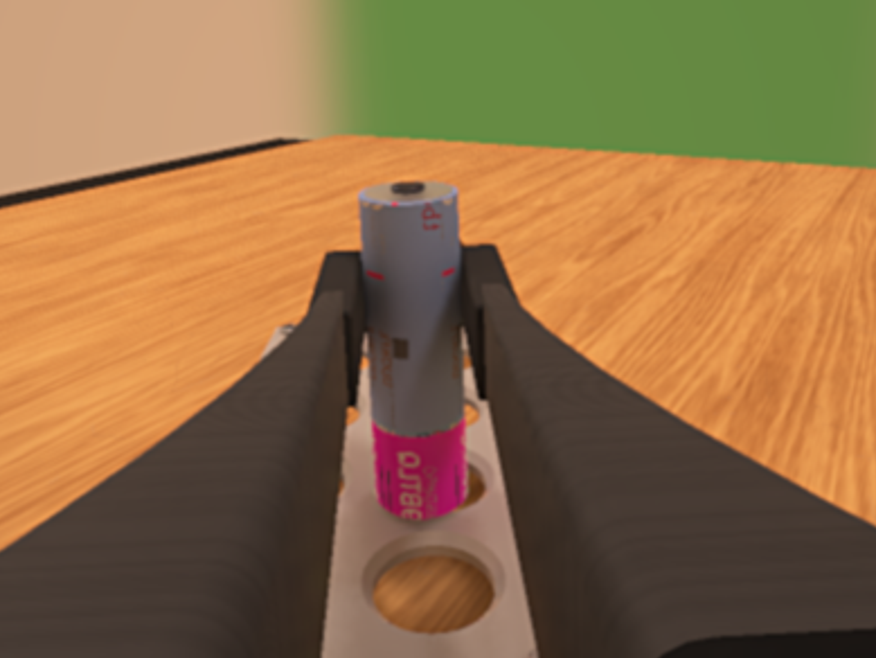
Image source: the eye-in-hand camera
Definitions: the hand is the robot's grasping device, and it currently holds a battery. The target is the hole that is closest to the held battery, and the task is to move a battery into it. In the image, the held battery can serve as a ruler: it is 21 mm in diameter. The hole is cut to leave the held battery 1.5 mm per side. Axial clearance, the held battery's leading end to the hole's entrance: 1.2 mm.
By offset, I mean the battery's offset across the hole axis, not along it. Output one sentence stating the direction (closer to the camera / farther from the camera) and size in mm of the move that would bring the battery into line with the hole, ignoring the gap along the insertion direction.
Move it 7 mm farther from the camera.

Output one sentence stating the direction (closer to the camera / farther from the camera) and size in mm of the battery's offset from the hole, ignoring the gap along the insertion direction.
The battery is 7 mm closer to the camera.

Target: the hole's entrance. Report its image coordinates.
(435, 476)

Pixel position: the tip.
(421, 490)

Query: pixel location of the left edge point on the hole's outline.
(384, 478)

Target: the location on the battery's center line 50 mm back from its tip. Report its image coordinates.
(412, 281)

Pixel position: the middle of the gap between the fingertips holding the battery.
(412, 286)

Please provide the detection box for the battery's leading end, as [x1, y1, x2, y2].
[375, 464, 467, 520]

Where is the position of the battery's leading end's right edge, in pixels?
(467, 488)

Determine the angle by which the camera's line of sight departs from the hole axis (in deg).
57.5°

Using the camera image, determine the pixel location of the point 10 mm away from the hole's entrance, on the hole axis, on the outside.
(433, 437)

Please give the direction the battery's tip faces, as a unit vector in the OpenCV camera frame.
[0.04, 0.98, 0.19]

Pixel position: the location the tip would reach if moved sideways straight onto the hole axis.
(435, 471)

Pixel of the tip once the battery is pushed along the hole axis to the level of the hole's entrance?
(421, 495)
